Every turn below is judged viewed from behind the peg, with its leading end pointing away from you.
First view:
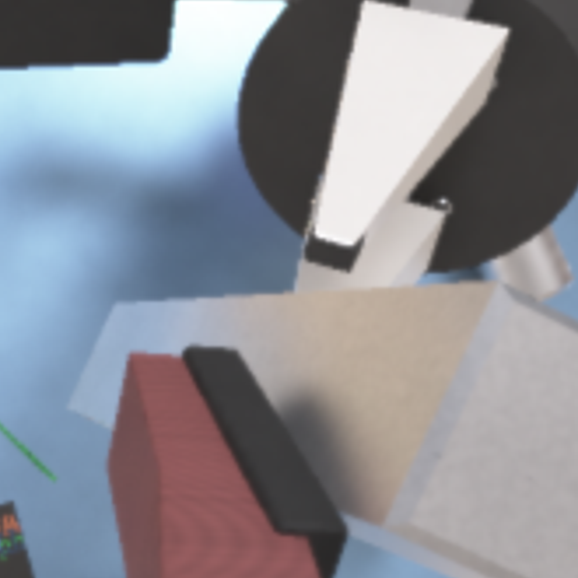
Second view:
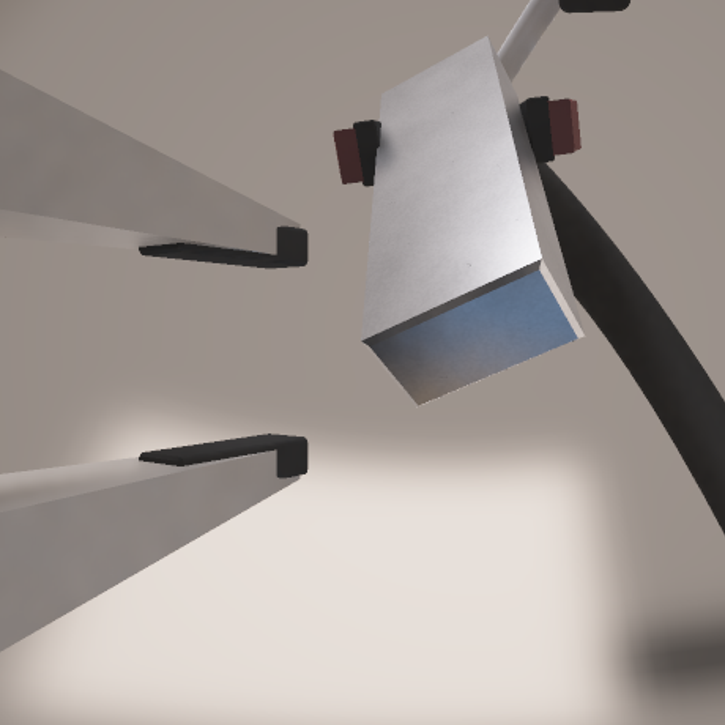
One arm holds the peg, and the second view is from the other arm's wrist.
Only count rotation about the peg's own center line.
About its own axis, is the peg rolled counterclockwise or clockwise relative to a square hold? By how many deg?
21 deg clockwise
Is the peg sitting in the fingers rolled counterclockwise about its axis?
No
